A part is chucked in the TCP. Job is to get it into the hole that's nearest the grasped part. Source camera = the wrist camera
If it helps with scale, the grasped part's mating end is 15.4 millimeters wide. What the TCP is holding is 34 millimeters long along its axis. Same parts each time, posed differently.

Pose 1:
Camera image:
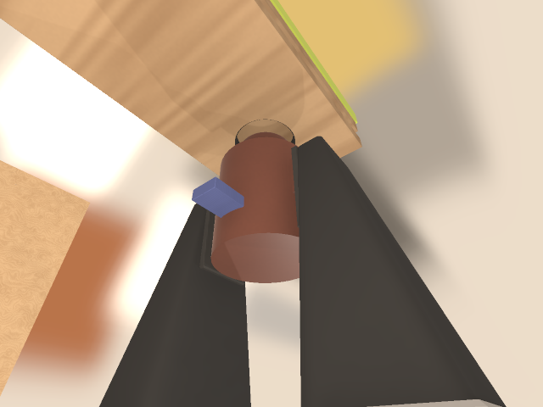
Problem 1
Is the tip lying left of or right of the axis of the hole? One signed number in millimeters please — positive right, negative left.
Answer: 0
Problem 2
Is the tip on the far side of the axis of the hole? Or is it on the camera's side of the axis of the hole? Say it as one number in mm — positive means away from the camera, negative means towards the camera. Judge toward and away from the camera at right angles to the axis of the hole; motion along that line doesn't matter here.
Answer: 0
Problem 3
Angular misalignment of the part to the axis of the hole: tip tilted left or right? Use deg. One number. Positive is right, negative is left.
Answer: 0
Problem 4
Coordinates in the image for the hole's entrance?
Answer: (265, 143)

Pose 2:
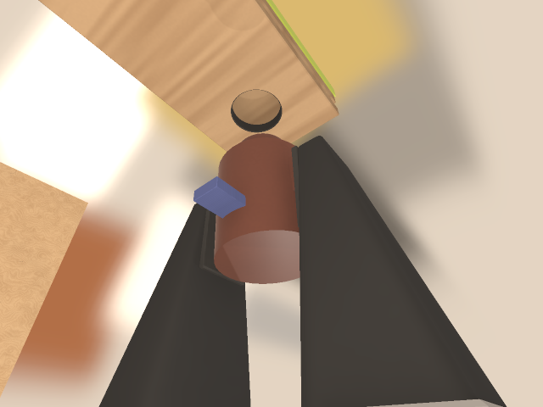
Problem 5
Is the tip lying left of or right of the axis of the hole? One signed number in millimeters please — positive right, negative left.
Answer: 1
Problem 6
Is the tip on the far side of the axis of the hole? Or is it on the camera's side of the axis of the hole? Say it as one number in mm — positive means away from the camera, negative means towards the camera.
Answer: -4
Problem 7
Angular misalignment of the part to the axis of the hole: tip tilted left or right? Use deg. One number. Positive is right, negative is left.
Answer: -1
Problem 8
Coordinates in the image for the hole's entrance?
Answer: (256, 112)

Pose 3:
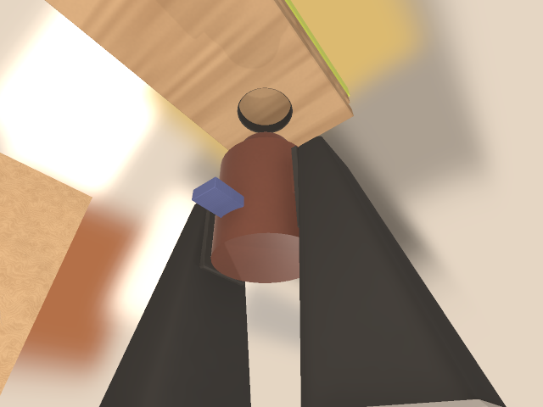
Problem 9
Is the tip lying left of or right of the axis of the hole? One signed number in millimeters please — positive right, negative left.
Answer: 0
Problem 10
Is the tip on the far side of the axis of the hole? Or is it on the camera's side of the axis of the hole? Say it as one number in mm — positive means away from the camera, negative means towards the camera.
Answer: 0
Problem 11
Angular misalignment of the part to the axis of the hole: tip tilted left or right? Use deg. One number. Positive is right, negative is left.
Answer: 0
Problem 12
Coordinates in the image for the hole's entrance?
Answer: (264, 112)

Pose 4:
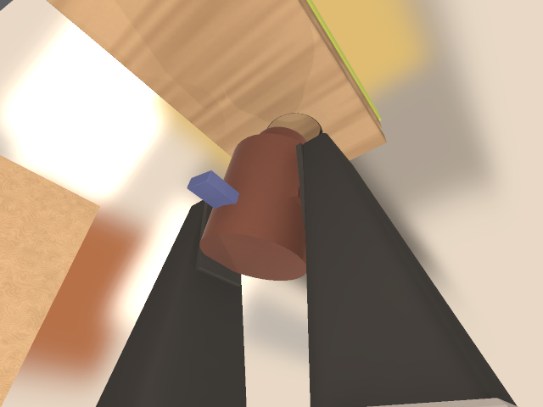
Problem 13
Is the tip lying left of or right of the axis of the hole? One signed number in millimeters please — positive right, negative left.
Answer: -3
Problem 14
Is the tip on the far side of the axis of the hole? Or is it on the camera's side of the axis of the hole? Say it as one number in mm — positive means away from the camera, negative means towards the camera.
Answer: -4
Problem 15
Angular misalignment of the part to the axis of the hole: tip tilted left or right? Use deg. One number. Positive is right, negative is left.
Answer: 13
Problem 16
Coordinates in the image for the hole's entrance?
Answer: (293, 137)

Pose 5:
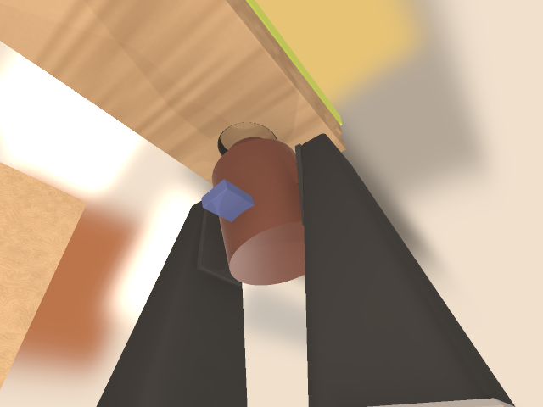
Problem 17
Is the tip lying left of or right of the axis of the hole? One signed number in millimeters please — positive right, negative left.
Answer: 1
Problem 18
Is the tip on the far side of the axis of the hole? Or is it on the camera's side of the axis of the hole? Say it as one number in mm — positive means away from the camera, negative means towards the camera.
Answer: 2
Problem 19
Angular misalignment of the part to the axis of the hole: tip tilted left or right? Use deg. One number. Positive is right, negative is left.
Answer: -13
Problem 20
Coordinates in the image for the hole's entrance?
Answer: (248, 146)
